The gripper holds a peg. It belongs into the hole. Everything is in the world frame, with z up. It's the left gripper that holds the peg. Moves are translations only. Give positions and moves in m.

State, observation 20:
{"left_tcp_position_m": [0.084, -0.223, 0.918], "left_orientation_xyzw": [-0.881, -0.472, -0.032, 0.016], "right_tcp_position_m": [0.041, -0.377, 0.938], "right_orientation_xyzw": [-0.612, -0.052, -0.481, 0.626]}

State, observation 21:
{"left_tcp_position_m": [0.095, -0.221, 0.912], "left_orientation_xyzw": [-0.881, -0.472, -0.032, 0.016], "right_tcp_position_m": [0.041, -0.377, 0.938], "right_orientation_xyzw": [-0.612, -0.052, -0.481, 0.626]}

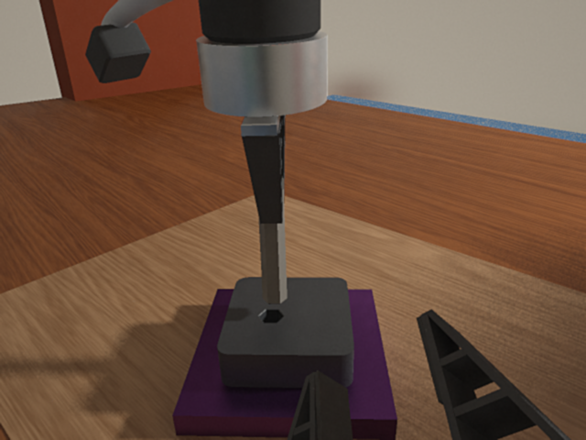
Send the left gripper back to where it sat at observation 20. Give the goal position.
[0.084, -0.223, 0.918]
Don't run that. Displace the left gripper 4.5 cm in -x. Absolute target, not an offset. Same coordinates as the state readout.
[0.050, -0.221, 0.912]
